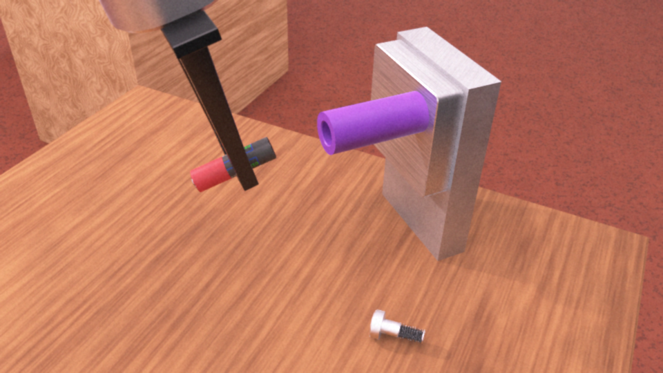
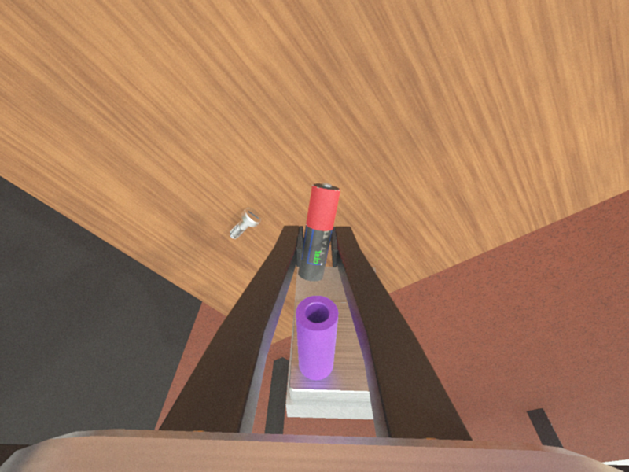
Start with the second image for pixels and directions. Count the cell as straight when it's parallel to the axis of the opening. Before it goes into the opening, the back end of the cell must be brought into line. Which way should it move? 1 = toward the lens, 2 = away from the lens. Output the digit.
1
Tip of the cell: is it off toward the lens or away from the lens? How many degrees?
Toward the lens, 20°
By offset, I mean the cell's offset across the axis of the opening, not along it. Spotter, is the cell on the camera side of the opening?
Yes
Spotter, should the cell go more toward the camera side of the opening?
No
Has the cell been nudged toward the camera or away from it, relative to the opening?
Toward it
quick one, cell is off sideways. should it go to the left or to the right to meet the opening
to the right
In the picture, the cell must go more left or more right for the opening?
More right
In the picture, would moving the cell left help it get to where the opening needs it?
No
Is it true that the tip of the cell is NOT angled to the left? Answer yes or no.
no
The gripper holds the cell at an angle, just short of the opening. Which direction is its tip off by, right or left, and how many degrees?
Left, 9 degrees
